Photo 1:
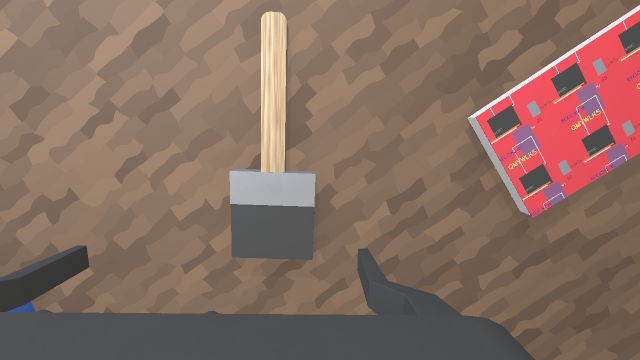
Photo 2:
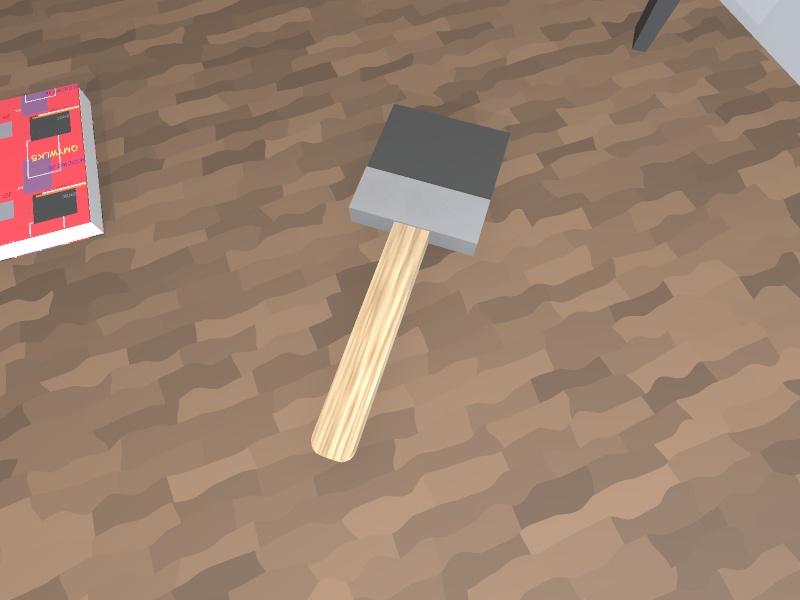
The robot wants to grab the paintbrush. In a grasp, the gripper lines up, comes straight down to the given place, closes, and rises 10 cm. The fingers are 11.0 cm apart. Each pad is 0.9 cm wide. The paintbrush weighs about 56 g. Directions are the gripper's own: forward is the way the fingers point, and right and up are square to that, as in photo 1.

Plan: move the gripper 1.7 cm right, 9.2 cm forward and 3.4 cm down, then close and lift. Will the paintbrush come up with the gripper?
No.

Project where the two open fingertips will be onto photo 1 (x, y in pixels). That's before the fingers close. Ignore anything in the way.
(217, 243) and (360, 245)

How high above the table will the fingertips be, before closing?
2.0 cm
